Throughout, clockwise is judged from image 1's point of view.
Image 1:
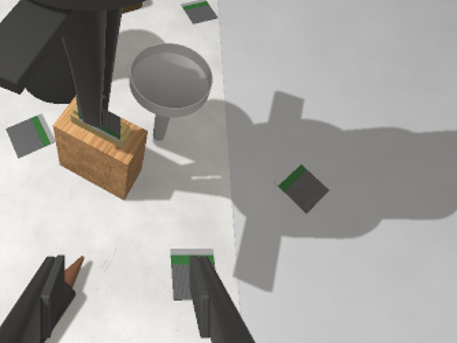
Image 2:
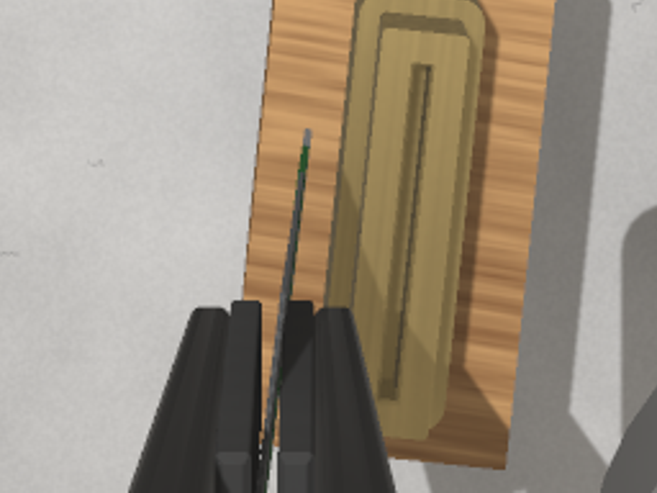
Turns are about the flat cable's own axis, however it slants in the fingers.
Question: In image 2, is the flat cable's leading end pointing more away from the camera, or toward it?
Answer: Away
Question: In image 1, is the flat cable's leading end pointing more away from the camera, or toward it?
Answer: Away
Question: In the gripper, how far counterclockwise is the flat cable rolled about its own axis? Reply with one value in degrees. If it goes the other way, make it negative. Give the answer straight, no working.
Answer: -7
